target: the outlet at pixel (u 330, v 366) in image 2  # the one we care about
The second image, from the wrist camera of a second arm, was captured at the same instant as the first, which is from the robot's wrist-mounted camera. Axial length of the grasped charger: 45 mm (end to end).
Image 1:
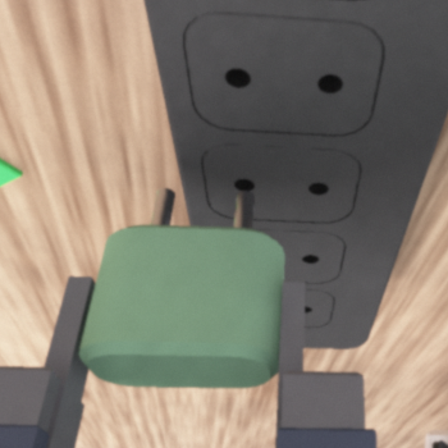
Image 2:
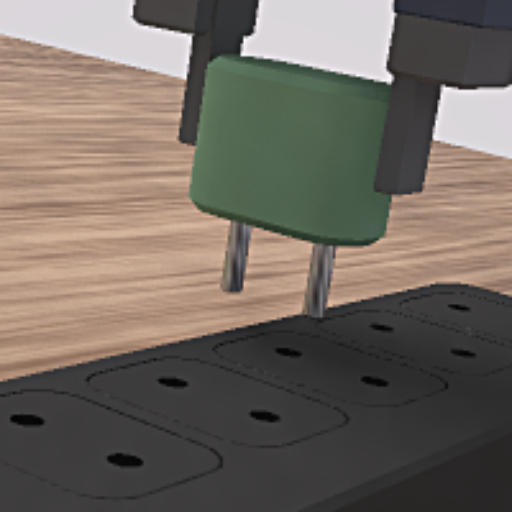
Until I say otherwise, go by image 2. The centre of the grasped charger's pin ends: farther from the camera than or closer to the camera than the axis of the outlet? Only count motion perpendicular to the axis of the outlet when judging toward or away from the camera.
farther
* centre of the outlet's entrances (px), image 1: (281, 187)
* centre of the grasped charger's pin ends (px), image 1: (206, 193)
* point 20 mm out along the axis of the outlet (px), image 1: (278, 253)
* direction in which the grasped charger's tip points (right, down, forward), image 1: [-0.01, -0.83, 0.55]
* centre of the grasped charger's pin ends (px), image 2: (271, 303)
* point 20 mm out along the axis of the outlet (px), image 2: (348, 262)
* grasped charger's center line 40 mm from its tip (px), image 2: (304, 97)
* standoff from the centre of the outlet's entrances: 7 mm
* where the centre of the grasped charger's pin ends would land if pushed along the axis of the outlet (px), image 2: (265, 336)
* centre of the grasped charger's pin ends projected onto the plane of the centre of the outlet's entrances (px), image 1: (209, 171)
